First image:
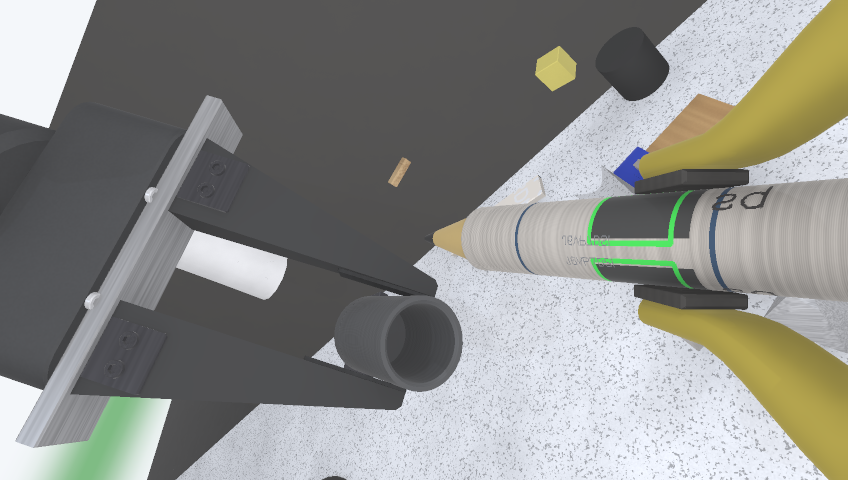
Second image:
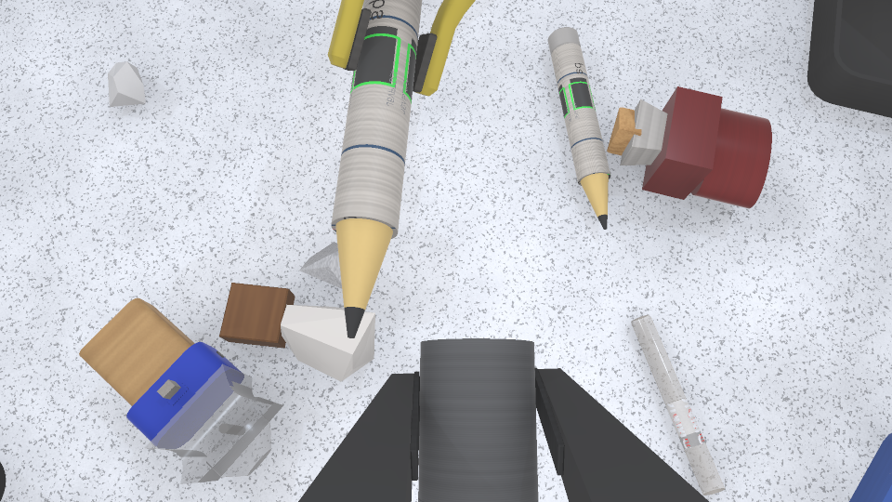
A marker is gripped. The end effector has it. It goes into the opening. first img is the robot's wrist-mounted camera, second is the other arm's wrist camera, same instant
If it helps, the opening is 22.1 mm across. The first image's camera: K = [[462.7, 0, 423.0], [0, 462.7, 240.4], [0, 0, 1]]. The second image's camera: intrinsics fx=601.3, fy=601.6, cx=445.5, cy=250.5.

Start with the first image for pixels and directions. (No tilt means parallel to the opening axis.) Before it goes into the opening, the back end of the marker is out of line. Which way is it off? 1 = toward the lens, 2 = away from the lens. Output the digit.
2

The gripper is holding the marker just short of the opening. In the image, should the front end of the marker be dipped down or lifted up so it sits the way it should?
down

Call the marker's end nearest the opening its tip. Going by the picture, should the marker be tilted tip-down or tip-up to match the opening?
tip-down

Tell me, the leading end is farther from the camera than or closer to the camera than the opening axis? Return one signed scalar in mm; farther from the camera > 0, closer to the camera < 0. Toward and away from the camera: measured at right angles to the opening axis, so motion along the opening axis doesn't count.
+1.8

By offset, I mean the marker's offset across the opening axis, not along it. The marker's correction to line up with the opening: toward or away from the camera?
Toward

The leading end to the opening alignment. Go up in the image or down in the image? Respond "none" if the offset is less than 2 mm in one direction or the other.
Down

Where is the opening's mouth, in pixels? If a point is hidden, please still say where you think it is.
(423, 343)

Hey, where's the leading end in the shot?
(426, 238)

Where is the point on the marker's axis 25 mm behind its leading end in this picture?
(484, 238)

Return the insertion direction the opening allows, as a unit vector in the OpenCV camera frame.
[-0.49, 0.11, 0.87]

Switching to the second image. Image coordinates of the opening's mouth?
(477, 342)

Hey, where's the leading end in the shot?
(351, 337)

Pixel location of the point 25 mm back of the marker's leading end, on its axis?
(364, 230)

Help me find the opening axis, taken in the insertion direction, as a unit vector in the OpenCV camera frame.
[0.00, 0.98, -0.22]

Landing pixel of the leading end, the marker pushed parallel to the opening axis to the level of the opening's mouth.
(351, 338)

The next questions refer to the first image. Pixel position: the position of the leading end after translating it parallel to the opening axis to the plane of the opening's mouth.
(426, 238)
